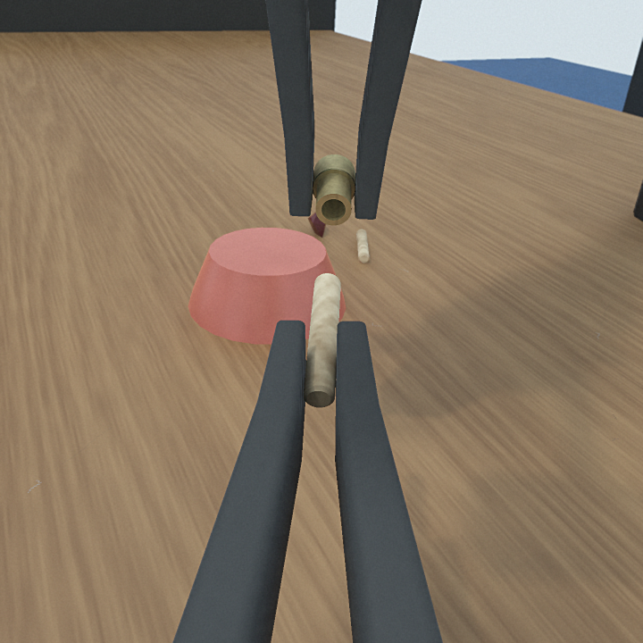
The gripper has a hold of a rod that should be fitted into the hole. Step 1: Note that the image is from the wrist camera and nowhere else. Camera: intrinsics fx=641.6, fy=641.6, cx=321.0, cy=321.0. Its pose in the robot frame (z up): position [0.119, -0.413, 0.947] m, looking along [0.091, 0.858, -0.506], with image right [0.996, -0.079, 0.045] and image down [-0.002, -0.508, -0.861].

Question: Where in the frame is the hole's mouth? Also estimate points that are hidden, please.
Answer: (333, 209)
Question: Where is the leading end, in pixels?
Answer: (327, 282)
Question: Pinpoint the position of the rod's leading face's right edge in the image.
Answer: (337, 282)
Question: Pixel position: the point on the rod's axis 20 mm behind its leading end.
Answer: (324, 330)
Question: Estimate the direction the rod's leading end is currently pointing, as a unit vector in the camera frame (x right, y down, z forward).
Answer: [0.05, -0.64, 0.77]
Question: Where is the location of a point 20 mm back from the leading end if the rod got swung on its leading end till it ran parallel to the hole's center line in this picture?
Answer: (326, 330)
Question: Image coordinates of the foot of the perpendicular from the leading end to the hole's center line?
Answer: (332, 273)
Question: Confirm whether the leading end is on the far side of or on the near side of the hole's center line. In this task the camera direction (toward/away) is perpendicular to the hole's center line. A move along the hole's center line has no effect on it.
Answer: Far side
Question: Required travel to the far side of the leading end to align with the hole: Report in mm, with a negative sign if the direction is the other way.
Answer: -2.9
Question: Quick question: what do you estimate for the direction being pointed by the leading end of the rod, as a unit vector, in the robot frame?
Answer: [0.12, 0.98, 0.16]
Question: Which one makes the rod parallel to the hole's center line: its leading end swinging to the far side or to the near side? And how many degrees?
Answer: 0.0°
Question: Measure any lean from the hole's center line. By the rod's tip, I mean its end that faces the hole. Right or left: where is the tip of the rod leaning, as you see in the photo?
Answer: right
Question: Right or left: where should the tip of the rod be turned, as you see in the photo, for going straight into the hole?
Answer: left
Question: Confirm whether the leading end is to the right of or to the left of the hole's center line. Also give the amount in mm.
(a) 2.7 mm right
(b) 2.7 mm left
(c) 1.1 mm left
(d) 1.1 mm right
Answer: c
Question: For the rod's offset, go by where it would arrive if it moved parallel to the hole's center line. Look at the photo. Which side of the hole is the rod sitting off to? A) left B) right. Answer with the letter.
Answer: A
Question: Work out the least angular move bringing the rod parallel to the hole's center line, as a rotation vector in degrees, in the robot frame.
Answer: [0, 0, 2]
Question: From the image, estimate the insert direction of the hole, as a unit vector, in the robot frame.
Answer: [0.10, 0.98, 0.16]
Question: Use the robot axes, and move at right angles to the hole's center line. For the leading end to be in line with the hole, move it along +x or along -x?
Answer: +x
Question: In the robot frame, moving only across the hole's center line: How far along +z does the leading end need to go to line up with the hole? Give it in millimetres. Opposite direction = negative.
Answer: 2.9
